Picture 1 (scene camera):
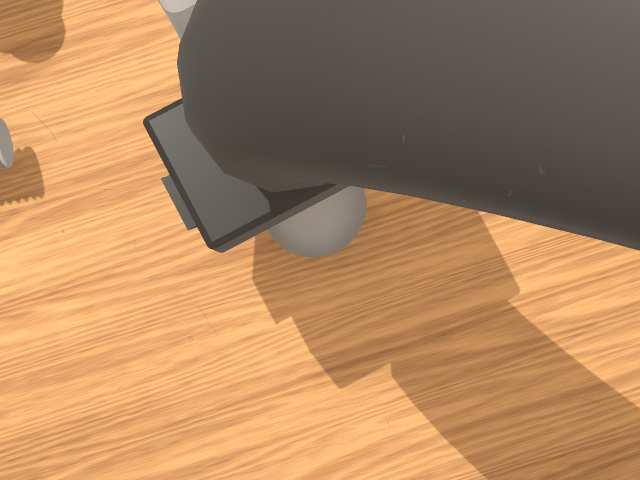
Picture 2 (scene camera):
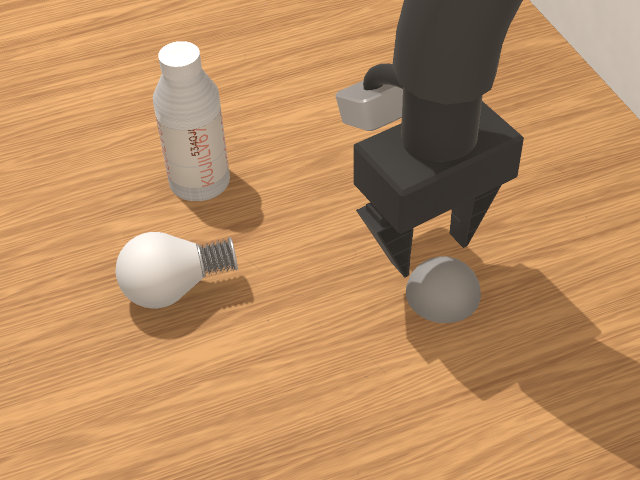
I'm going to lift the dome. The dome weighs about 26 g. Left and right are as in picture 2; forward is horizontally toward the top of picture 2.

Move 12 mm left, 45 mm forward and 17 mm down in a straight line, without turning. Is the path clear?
Yes.
